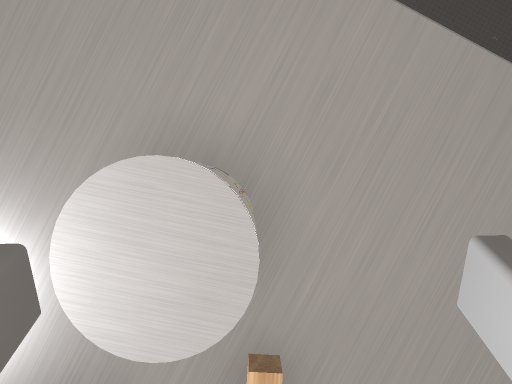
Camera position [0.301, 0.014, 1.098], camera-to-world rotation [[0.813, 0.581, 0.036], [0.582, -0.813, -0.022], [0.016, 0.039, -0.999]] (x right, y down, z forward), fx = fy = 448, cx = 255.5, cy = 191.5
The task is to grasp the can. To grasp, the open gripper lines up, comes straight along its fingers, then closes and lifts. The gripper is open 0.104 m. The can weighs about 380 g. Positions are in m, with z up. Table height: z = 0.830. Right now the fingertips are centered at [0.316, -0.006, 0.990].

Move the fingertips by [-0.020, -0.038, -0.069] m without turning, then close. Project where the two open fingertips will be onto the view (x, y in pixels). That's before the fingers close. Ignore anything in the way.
[21, 287] and [283, 282]

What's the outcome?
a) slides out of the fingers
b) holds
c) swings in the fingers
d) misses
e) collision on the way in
b

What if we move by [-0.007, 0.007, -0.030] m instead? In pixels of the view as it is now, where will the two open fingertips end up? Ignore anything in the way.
[74, 225] and [412, 220]

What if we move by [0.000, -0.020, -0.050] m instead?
[69, 293] and [362, 288]

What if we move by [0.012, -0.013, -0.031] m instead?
[90, 314] and [422, 308]

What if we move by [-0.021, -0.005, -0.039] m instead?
[30, 228] and [347, 223]

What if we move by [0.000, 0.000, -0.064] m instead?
[113, 241] and [384, 237]
